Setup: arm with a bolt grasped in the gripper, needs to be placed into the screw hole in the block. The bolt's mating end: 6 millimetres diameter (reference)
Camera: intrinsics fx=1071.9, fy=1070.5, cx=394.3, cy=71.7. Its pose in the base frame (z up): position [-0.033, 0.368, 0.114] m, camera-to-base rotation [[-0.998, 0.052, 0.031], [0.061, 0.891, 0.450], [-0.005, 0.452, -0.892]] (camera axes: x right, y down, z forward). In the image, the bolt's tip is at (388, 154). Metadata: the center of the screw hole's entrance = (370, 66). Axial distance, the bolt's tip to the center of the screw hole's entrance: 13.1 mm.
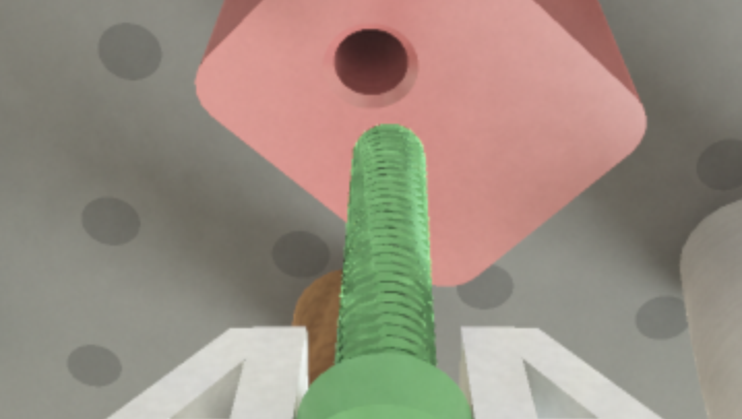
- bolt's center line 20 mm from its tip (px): (386, 293)
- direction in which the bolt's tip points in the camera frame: [0.00, -0.37, 0.93]
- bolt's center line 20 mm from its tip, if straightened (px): (385, 316)
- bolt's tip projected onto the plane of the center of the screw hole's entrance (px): (390, 80)
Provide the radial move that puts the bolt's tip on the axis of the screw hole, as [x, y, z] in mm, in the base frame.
[1.7, -1.5, 0.0]
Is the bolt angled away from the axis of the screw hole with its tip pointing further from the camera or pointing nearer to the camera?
further
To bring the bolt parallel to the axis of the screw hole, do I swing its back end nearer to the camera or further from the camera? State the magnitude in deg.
5.1° further
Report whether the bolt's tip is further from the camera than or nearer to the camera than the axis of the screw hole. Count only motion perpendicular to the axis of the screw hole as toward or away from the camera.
further
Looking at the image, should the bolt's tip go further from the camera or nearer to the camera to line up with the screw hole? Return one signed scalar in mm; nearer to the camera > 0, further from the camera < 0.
1.4
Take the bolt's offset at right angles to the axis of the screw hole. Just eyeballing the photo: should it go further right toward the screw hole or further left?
It should go further left.
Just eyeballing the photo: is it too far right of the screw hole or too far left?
It's too far right.
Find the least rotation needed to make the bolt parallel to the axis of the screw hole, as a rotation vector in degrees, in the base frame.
[-5, 0, 0]
